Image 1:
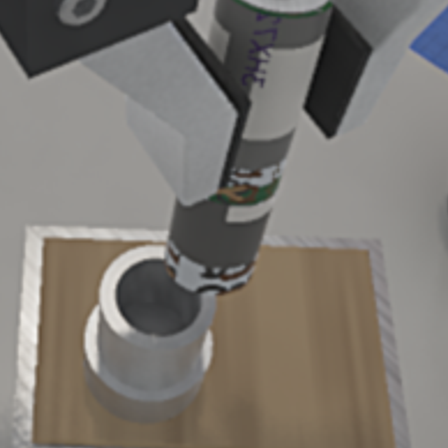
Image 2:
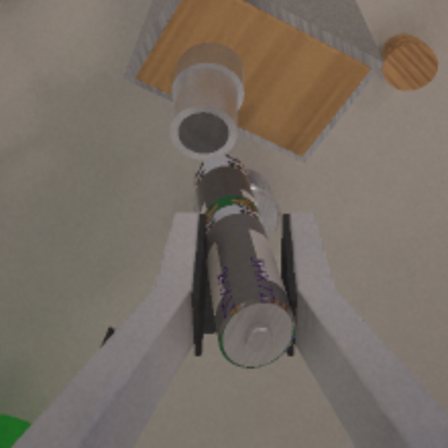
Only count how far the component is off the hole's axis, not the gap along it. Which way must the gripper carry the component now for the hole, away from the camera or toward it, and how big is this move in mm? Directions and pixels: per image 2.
Toward the camera, 3 mm.

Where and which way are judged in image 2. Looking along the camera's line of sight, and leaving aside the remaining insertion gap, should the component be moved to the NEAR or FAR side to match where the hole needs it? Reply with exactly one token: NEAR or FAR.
NEAR

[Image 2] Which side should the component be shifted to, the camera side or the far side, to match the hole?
The camera side, 3 mm.

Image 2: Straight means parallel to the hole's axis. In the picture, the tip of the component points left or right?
left

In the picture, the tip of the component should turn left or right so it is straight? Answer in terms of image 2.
right

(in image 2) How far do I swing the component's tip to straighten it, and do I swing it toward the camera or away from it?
13°, toward the camera

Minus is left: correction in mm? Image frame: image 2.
-6 mm

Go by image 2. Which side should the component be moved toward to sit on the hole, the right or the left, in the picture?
left
